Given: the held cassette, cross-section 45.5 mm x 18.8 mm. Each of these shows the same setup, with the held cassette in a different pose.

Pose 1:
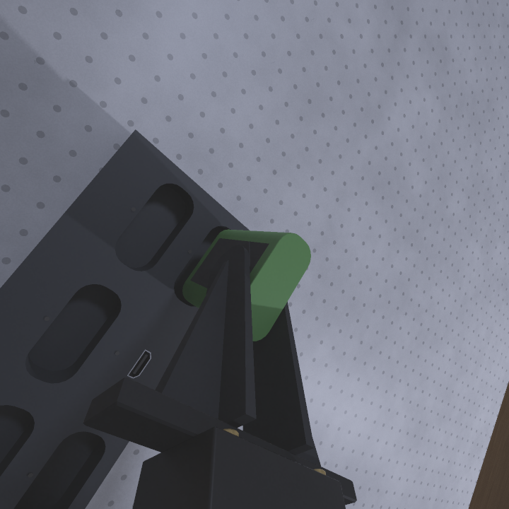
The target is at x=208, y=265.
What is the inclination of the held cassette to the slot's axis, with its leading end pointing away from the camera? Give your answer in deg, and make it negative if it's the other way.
0

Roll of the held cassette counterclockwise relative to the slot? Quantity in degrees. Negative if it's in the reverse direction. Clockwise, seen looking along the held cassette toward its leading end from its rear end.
0

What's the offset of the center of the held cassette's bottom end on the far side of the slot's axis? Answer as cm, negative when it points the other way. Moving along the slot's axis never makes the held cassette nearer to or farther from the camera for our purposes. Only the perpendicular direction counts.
0.00

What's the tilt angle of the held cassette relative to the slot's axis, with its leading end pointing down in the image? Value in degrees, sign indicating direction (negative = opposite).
0

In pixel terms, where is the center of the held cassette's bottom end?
x=214, y=267

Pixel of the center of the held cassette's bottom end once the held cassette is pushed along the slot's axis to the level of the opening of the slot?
x=208, y=265

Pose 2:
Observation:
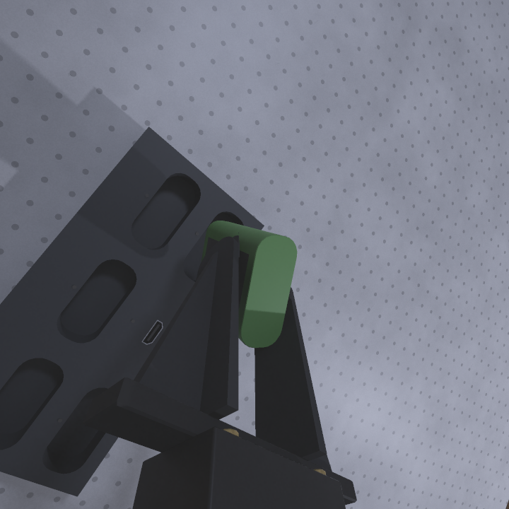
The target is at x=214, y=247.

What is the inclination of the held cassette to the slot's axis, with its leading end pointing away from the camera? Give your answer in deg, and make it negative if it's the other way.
-4

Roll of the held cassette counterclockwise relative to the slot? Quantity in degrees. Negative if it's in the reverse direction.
+29

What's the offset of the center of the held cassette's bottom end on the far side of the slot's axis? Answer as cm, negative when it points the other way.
-0.47

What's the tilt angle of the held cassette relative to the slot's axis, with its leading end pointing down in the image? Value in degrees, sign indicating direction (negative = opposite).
-6

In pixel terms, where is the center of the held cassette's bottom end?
x=217, y=262

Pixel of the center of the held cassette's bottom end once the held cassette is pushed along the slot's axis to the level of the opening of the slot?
x=204, y=258

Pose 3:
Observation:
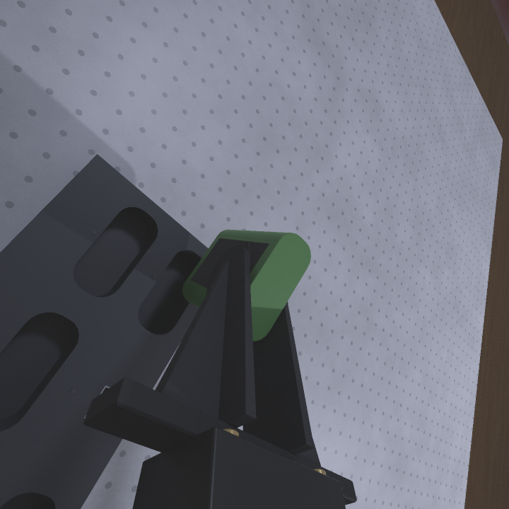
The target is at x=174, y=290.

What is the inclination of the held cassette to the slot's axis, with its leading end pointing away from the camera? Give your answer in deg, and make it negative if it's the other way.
+7

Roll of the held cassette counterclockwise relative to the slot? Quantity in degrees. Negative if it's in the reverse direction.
+2

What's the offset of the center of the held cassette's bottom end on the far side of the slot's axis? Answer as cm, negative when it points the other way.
+1.66

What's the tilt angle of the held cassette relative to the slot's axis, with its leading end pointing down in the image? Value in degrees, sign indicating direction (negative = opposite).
-10

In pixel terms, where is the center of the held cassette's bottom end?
x=214, y=267

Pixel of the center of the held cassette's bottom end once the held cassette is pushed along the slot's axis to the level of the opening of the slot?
x=201, y=268

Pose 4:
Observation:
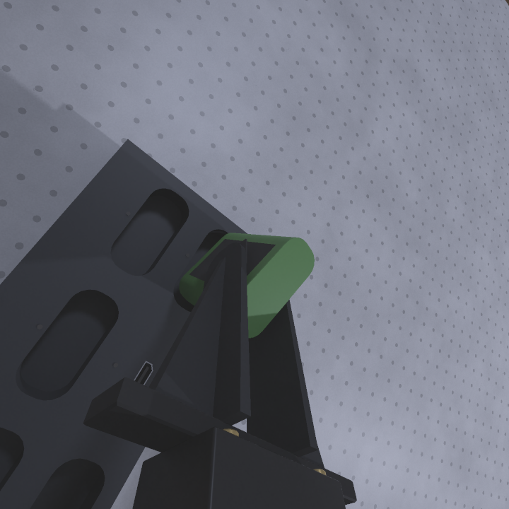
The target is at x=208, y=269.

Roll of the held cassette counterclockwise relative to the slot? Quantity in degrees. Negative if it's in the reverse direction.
-11

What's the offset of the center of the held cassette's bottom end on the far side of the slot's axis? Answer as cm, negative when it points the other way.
+0.24

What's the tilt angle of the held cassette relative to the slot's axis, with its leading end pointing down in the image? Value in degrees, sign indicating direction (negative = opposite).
-11

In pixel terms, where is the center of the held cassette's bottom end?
x=214, y=267

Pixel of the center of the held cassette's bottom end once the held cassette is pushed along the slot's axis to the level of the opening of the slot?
x=212, y=268

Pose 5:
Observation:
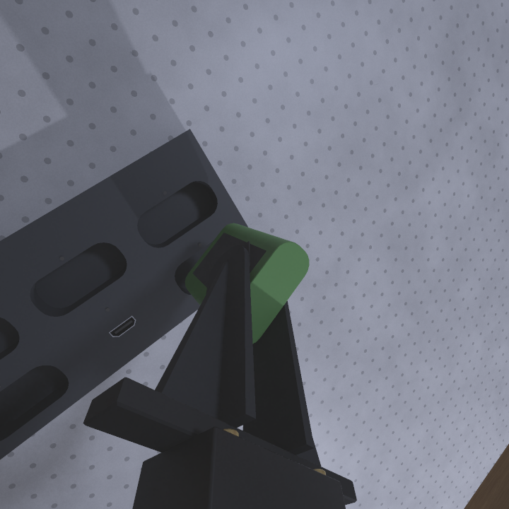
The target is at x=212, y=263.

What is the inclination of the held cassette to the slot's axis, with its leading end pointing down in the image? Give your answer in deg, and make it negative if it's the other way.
-3

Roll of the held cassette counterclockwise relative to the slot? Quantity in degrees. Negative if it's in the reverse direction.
+18

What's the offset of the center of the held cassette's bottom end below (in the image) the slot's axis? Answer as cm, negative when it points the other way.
-0.62

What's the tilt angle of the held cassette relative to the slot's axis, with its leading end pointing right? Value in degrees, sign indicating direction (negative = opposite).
-2

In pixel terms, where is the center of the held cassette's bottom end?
x=218, y=260

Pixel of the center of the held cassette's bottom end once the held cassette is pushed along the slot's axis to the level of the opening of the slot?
x=206, y=253

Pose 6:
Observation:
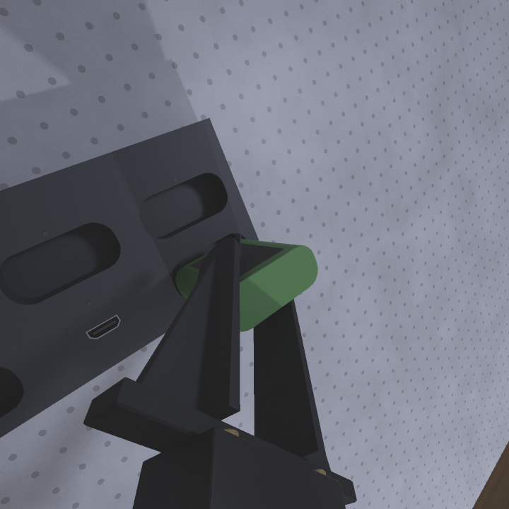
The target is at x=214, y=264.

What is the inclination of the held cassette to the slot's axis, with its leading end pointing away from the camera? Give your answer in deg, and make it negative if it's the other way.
0

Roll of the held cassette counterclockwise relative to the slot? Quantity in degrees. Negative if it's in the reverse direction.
0

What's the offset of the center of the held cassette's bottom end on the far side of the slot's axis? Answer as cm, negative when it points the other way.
-0.10

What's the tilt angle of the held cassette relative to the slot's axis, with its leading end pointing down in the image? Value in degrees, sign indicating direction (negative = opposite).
0

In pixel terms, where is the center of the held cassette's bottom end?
x=215, y=267

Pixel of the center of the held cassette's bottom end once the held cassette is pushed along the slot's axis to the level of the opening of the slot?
x=211, y=266

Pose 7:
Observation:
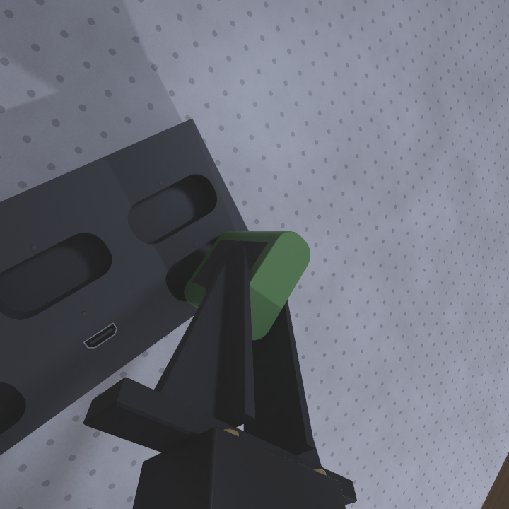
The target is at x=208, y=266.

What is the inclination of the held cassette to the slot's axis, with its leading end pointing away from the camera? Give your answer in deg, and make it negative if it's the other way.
+1

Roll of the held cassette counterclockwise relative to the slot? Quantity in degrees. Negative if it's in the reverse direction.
+23

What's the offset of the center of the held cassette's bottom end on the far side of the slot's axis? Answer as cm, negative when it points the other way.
+0.29

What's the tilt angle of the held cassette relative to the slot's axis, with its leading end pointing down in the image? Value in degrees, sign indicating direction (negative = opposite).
+1

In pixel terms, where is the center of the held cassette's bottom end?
x=216, y=269

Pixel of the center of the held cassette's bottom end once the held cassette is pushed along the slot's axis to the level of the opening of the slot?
x=212, y=268

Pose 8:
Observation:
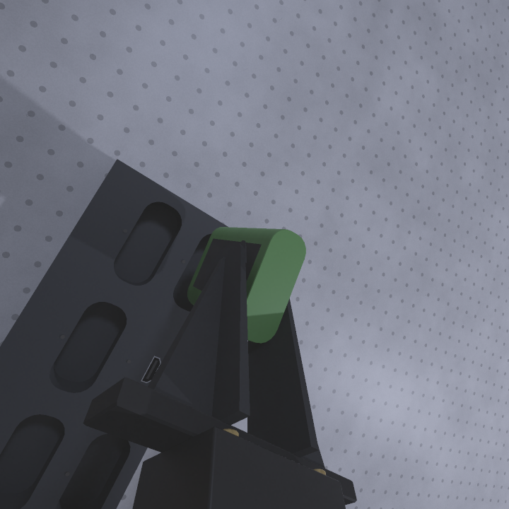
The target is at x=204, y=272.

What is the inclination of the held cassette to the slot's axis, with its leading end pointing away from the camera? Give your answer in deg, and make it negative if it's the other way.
-7

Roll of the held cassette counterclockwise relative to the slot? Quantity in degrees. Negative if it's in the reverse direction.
+5

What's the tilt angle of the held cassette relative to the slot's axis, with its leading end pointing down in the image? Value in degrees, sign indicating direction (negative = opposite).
-1

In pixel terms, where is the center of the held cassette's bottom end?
x=214, y=267

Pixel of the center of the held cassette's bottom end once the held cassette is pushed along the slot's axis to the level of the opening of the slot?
x=204, y=265
